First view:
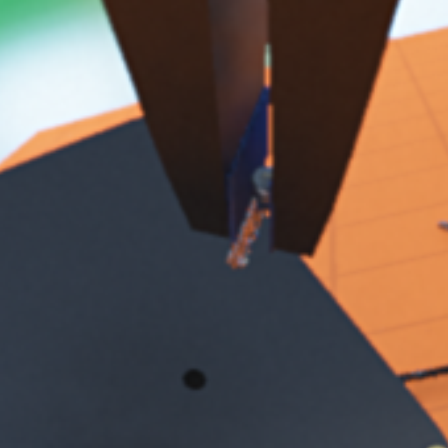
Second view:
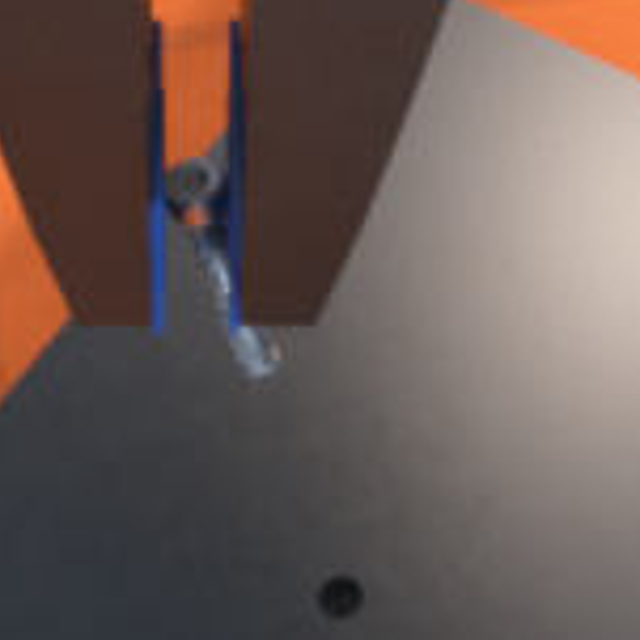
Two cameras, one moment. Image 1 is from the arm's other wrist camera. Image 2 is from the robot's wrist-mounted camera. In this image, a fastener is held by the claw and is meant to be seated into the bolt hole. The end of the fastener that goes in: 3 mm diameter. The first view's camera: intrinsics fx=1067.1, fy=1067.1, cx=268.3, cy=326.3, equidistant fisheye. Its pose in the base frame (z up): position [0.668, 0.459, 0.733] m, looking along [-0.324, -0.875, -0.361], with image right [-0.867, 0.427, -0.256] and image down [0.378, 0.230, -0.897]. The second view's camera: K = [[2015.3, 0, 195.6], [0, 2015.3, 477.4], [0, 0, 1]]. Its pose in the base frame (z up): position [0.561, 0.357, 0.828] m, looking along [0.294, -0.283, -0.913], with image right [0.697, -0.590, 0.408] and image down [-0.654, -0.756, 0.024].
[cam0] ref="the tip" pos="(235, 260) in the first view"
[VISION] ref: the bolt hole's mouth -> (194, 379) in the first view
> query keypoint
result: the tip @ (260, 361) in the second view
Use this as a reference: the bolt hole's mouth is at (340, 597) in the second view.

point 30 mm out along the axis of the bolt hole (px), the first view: (221, 287)
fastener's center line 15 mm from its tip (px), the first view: (257, 207)
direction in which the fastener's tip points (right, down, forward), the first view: [-0.22, 0.42, 0.88]
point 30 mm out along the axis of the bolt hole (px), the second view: (297, 459)
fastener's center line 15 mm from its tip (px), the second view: (215, 243)
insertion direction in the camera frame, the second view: [0.18, 0.43, 0.88]
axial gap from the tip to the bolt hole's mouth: 41.9 mm
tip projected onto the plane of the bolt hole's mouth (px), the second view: (327, 570)
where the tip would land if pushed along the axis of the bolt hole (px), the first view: (195, 394)

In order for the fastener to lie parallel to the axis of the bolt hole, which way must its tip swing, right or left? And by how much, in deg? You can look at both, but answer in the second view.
1.7° left

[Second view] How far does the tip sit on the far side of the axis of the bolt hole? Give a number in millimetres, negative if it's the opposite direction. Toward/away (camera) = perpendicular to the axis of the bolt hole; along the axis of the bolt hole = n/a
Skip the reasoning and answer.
3.1

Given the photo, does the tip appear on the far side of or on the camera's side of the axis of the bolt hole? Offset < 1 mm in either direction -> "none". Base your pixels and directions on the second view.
far side

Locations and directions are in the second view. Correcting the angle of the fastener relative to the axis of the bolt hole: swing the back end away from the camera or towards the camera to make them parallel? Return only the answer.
towards

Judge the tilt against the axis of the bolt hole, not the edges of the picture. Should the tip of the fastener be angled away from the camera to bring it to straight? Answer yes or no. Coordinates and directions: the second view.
yes

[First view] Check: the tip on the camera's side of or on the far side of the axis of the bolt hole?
camera's side

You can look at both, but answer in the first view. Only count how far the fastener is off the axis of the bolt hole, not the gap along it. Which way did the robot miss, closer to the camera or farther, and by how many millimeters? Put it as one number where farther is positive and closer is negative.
-3.0 mm
